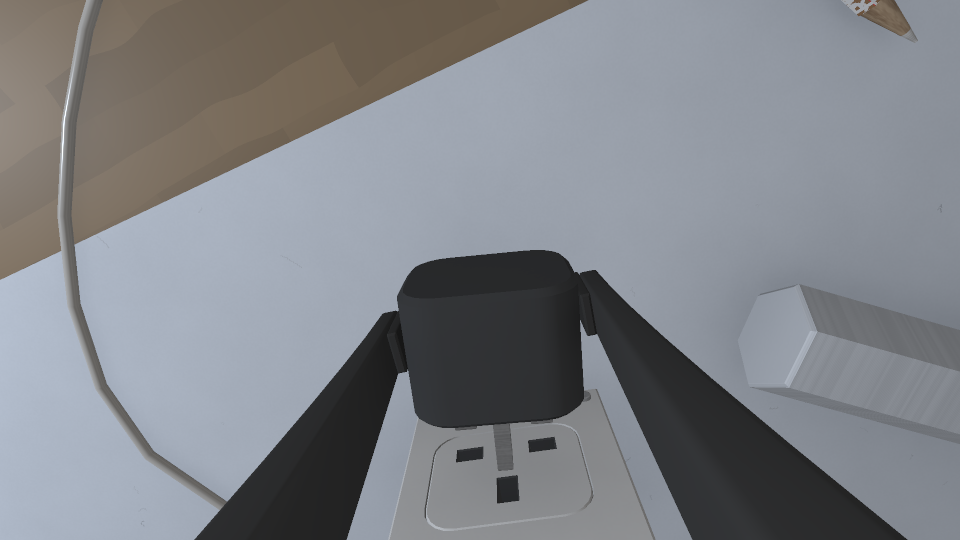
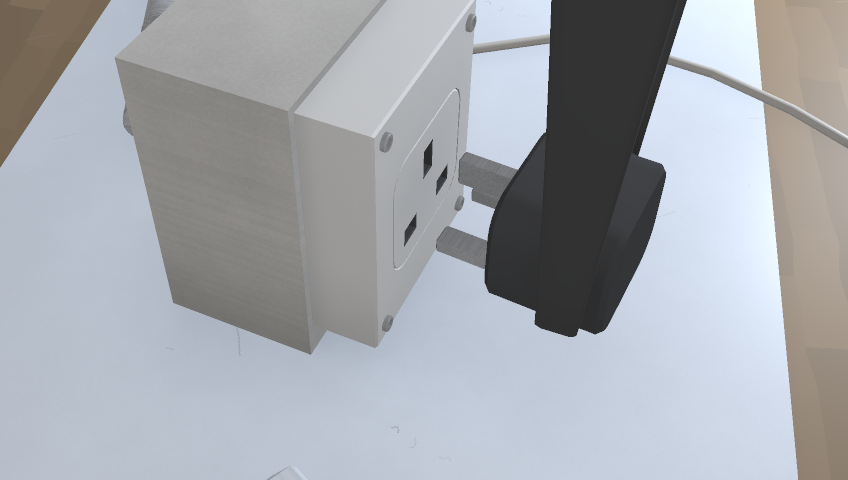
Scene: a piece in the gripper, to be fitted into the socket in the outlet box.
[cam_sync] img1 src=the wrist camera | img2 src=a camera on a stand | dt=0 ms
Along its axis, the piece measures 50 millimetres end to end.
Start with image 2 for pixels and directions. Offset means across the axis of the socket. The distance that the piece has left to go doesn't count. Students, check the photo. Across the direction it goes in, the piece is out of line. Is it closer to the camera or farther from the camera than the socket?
Closer
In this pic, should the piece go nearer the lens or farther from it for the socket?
Farther
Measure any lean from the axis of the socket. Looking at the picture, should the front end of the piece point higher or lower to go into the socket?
lower
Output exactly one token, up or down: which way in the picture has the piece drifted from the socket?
up
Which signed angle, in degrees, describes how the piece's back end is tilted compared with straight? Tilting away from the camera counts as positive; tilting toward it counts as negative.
-3°
